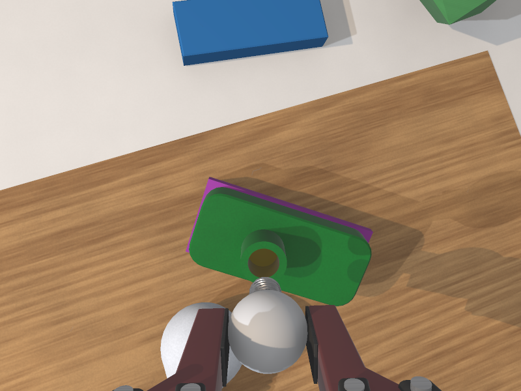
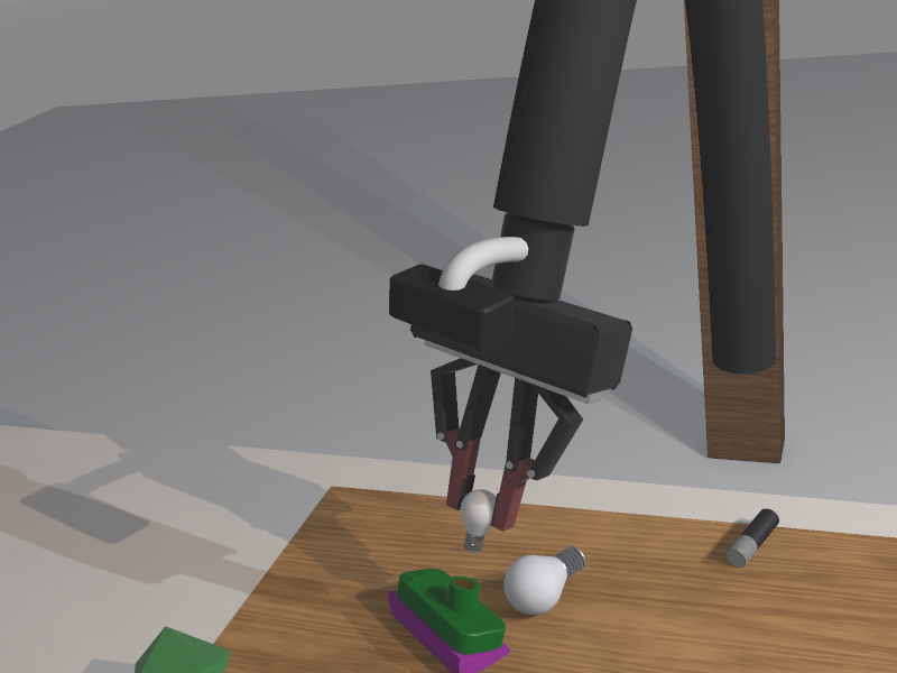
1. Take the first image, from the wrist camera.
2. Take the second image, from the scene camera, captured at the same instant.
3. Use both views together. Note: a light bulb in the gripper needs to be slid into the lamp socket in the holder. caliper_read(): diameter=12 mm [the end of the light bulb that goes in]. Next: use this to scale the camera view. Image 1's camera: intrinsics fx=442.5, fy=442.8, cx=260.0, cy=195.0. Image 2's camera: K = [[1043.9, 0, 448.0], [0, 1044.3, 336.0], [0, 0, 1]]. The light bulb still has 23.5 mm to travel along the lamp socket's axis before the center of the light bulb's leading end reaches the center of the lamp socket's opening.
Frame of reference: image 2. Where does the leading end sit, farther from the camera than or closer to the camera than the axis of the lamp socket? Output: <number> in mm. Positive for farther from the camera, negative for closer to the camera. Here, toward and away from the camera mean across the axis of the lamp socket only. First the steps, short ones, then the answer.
Image 2: leading end at (472, 549), lamp socket at (464, 583)
Image 1: leading end at (265, 290), lamp socket at (263, 263)
Let g be the gap along the axis, d the offset away from image 2's camera, and s the offset to the right in image 2
s ≈ 0.4 mm
In image 2 it looks 21.4 mm out along the axis: 0.9 g + 0.44 d = 21.4
In image 1 it looks 10.1 mm out along the axis: 0.4 g + 0.81 d + 0.42 s = 10.1
Solving: g = 23.4 mm, d = 0.7 mm
Final answer: +0.7
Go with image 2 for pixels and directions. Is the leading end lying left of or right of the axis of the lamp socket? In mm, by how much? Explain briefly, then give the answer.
Leading end at (472, 549), lamp socket at (464, 583)
Gap along the axis ≈ 23.5 mm
Pushed straight in, it lands at (465, 583)
Its miss has a component of 0.6 px right
Scale that way ≈ 1.6 px/mm
Offset = 0.6 / 1.6 = 0.4 mm
Final answer: right, 0.4 mm
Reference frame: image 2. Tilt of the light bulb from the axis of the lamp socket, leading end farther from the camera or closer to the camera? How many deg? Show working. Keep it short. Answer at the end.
If it were straight, the light bulb would be seen about 66° from end-on
It's seen about 66° from end-on
Its back end leans 66 - 66 = 0°
Final answer: 0°
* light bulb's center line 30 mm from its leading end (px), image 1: (267, 336)
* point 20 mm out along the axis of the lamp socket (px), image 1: (264, 284)
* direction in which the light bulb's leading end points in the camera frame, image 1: [-0.02, -0.25, 0.97]
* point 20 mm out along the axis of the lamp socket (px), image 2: (470, 554)
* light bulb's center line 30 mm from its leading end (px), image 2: (481, 504)
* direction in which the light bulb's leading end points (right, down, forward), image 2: [-0.18, 0.96, 0.23]
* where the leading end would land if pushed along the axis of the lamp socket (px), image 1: (263, 265)
